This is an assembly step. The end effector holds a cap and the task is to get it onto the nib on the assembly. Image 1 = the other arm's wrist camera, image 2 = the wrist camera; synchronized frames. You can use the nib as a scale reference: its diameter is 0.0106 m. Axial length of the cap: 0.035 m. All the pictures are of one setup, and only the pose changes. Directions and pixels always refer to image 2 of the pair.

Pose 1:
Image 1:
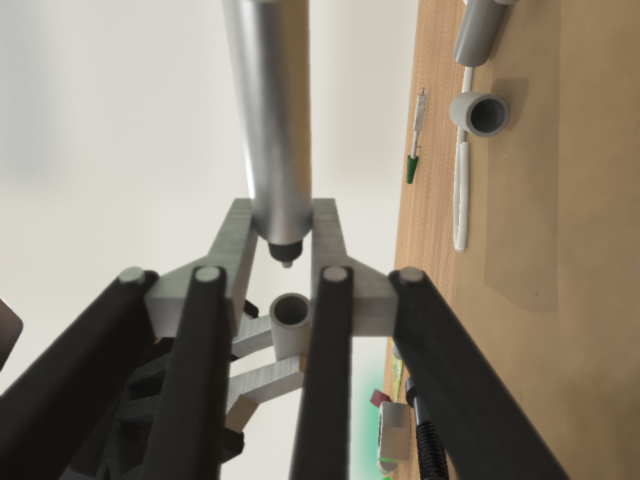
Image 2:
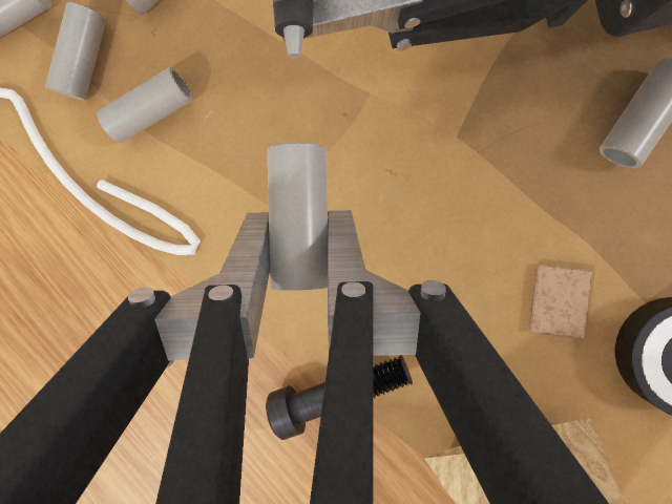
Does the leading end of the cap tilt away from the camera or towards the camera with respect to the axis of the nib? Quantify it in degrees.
0°
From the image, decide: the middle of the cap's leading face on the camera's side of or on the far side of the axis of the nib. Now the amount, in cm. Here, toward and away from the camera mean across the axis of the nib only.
0.0 cm
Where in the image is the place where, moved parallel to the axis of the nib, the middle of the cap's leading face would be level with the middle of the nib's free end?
(294, 56)
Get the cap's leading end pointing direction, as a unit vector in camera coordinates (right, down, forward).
[-0.02, -1.00, 0.00]
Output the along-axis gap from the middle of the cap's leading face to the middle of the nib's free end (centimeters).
2.4 cm

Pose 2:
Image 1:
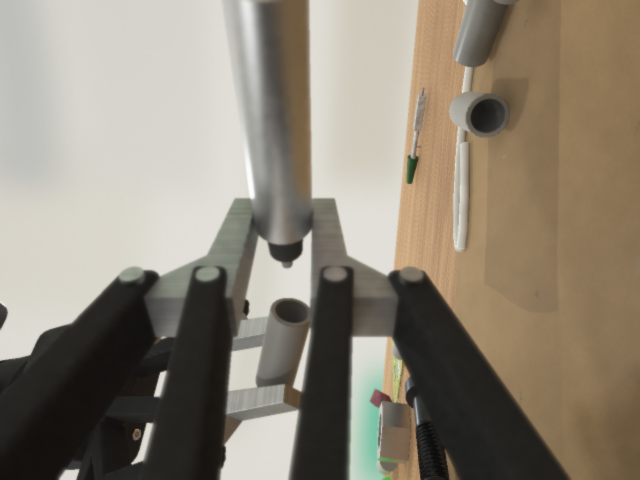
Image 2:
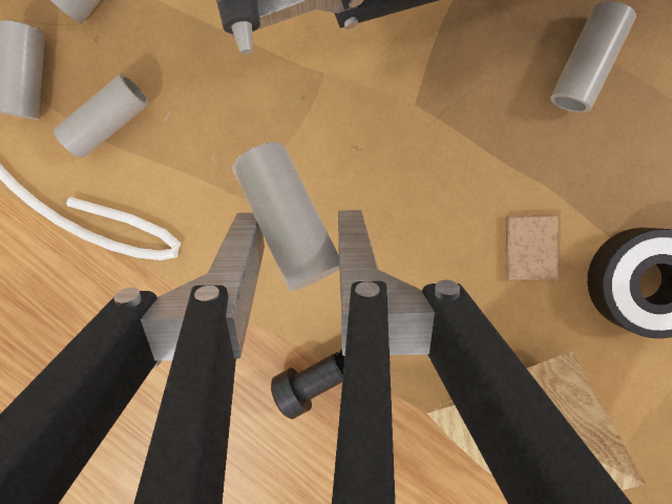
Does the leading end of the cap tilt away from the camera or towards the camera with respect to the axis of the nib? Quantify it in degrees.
away, 14°
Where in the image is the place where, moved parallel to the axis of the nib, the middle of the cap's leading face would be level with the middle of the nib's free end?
(239, 53)
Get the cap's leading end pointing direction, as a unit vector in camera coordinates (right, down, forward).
[-0.44, -0.89, 0.15]
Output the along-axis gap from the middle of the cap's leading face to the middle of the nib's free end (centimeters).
2.7 cm

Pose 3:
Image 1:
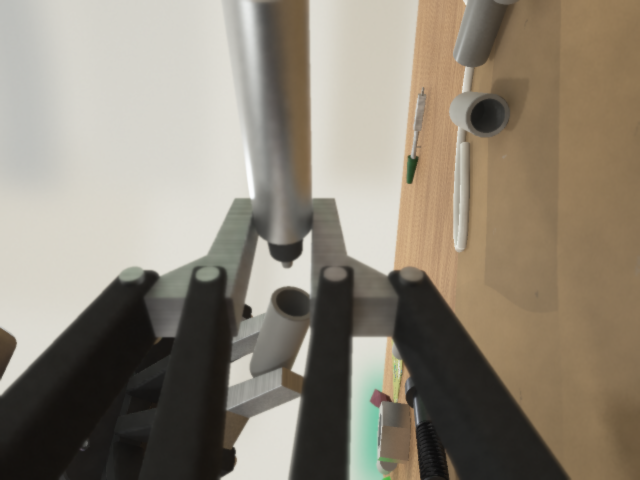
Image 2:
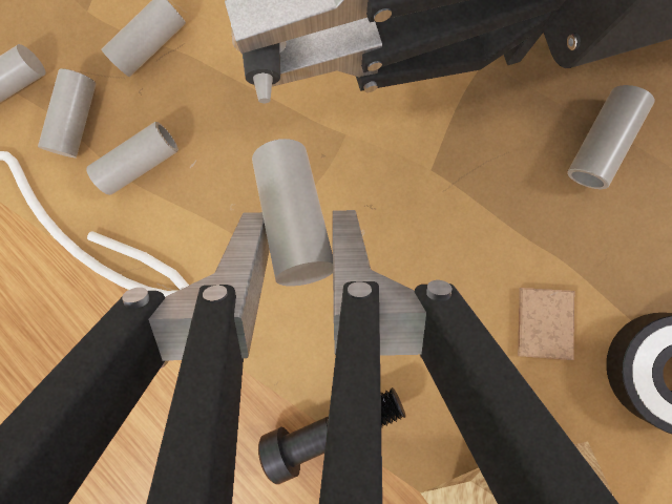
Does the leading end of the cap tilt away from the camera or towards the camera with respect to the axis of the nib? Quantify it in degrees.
away, 18°
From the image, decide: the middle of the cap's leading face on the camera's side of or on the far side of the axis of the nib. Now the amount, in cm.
far side, 0.1 cm
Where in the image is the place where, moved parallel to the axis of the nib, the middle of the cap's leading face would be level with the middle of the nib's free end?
(275, 102)
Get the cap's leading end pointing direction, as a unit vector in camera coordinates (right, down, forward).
[-0.23, -0.90, 0.38]
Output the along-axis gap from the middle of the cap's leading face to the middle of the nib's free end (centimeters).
1.5 cm

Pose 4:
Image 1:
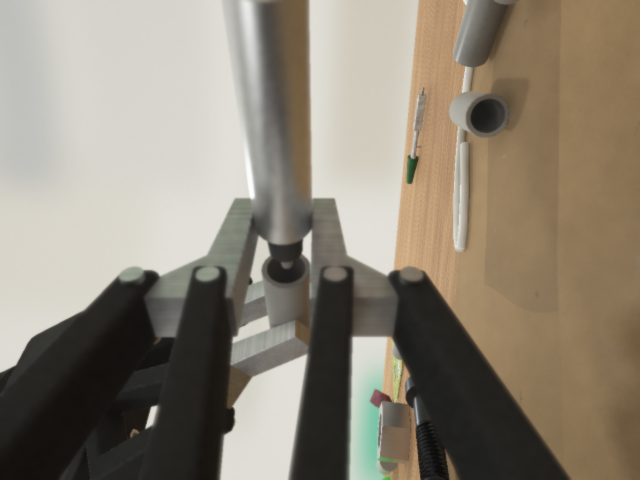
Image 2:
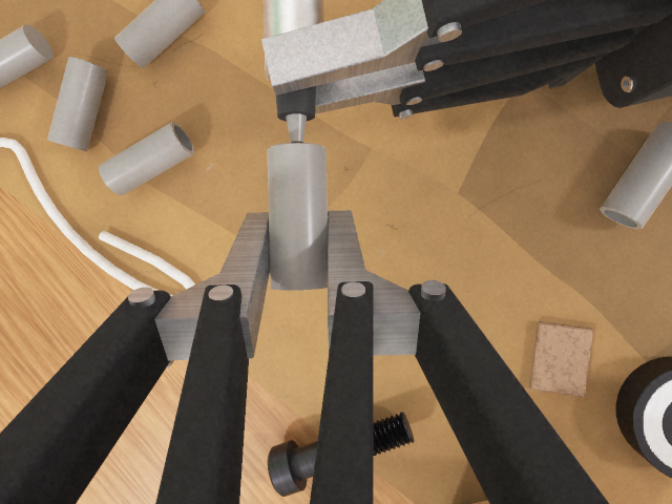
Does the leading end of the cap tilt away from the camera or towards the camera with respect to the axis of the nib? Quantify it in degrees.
0°
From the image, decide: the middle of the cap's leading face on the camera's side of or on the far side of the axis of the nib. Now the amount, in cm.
0.0 cm
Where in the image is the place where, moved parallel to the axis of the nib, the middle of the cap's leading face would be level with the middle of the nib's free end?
(296, 142)
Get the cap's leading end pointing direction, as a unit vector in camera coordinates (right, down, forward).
[-0.02, -1.00, 0.00]
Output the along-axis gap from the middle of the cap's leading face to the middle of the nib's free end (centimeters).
0.2 cm

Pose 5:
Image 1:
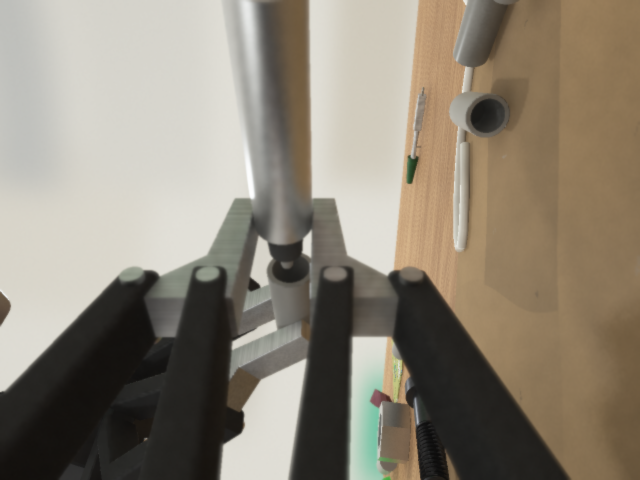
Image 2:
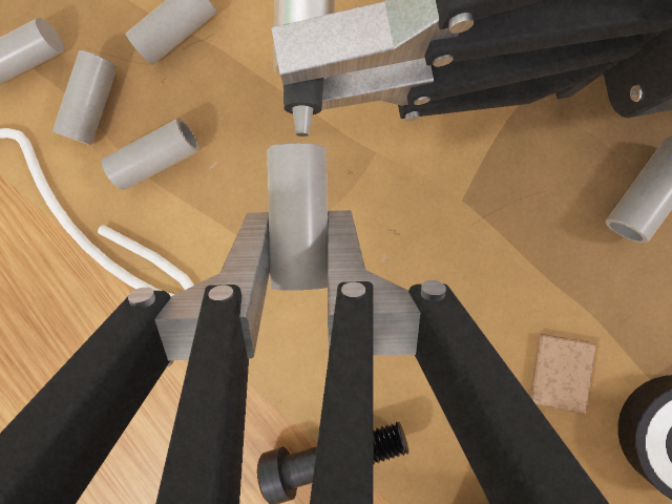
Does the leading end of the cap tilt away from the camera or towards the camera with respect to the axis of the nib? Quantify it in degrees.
towards, 2°
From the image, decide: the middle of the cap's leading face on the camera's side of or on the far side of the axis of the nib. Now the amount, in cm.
far side, 0.1 cm
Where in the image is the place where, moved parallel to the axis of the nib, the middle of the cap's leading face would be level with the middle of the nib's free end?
(297, 135)
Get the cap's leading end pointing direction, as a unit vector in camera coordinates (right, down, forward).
[-0.02, -1.00, 0.00]
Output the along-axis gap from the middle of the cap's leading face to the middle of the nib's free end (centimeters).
0.3 cm

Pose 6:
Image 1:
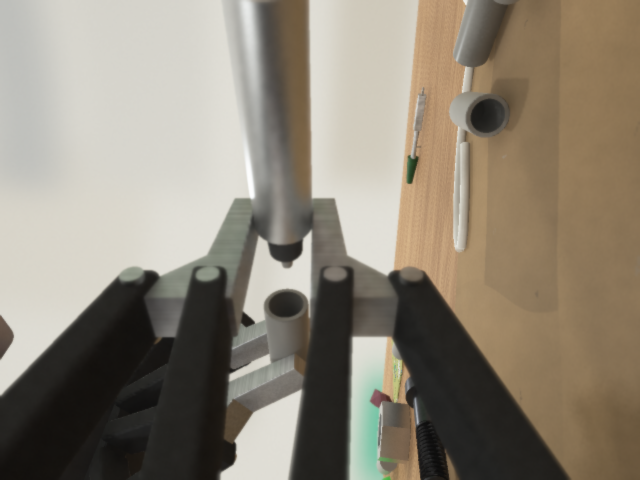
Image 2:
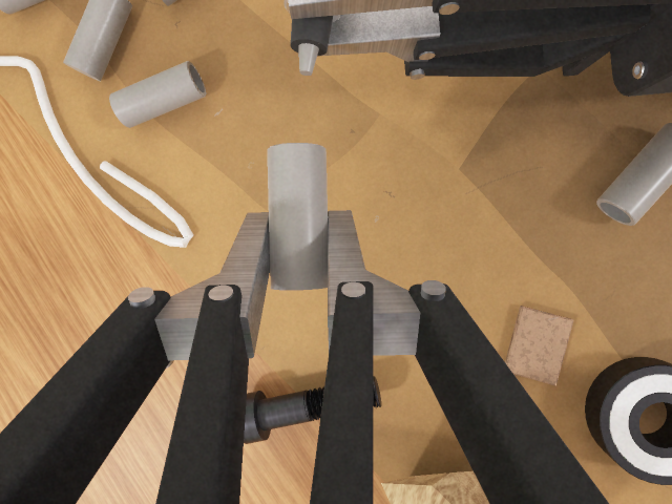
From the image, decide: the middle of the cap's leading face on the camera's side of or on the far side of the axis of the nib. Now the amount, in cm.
camera's side, 0.1 cm
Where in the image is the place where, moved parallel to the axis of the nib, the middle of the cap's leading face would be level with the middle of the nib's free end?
(306, 71)
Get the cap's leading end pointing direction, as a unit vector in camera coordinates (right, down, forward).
[-0.02, -1.00, 0.00]
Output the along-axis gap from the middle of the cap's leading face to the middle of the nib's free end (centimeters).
2.0 cm
